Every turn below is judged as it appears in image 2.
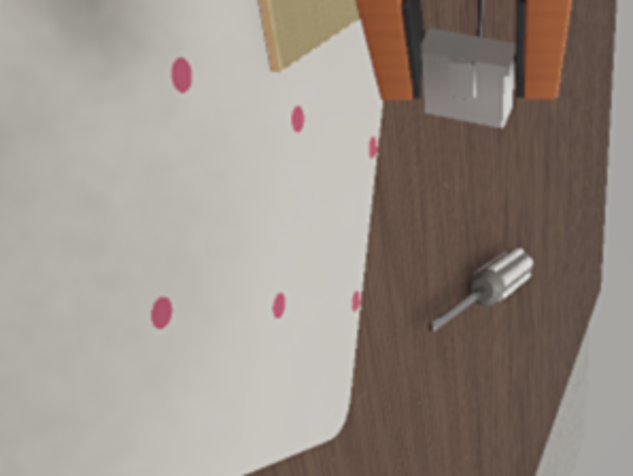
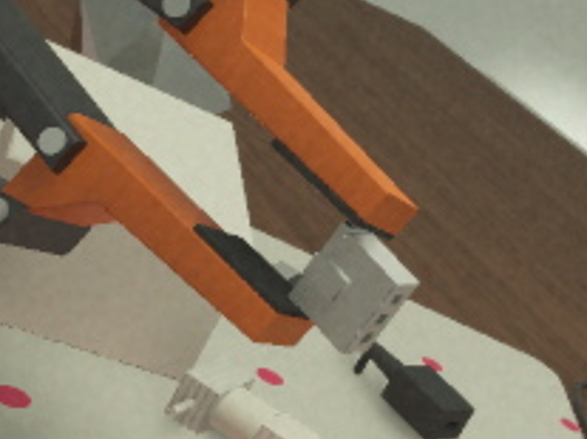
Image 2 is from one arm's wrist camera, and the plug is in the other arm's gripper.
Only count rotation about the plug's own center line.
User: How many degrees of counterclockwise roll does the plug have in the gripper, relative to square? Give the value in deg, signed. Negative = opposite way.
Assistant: 15
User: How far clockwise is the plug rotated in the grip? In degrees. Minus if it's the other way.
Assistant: -15
